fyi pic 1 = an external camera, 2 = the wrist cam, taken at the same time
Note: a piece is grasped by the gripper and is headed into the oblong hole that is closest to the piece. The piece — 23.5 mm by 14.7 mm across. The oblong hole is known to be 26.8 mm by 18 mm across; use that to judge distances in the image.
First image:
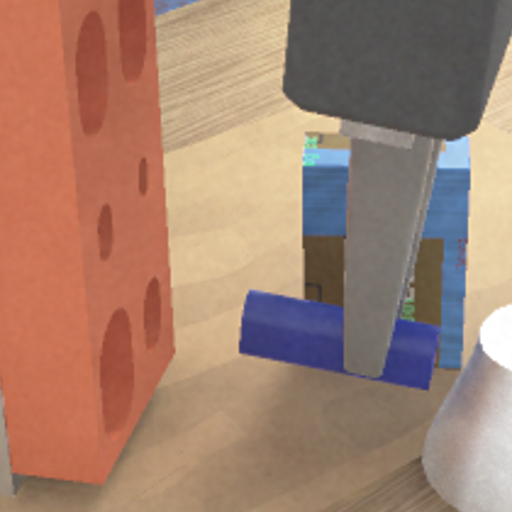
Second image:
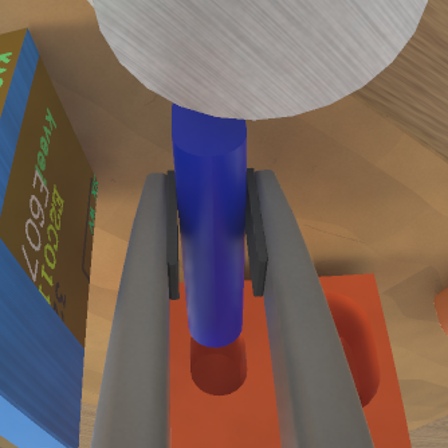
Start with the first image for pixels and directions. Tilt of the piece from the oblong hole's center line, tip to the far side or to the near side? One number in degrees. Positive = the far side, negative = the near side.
-5.4
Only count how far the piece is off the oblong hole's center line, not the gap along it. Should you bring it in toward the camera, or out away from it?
In toward the camera
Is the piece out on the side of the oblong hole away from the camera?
Yes
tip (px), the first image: (245, 321)
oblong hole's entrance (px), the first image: (152, 314)
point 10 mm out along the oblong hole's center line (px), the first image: (181, 318)
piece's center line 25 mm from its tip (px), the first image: (318, 335)
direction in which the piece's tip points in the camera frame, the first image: [-0.98, -0.19, -0.01]
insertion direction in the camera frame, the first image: [-0.99, -0.12, 0.09]
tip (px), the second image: (214, 311)
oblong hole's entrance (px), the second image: (218, 357)
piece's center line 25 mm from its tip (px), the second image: (212, 251)
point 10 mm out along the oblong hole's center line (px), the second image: (219, 343)
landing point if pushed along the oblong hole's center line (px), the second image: (211, 359)
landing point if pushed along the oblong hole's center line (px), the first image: (154, 310)
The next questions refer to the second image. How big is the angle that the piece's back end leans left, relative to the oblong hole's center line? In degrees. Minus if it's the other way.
2.9
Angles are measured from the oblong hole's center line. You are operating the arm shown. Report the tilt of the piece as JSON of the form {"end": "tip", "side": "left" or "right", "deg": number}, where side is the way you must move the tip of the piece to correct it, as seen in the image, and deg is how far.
{"end": "tip", "side": "left", "deg": 2.9}
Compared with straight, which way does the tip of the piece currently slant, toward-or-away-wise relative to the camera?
Toward the camera
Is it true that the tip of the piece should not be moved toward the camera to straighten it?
Yes
